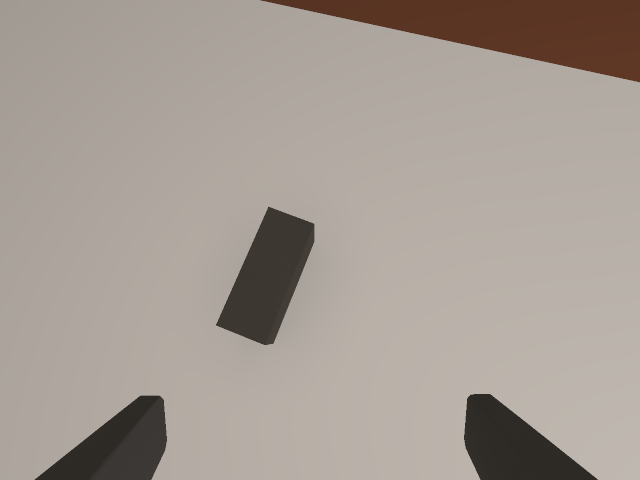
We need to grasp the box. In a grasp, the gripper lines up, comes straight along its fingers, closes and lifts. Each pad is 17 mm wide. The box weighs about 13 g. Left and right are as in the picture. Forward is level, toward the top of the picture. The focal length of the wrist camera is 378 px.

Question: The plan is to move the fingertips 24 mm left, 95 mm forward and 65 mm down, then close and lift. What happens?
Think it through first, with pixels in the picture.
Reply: Open fingertips: (187, 190) and (352, 190)
Their height above the table: 29 mm
Way in: clear.
The fingers overlap it by 11 mm from their tips.
They meet a corner or a slope.
That's too steep for friction to hold.
Answer: It slips out as the fingers close.
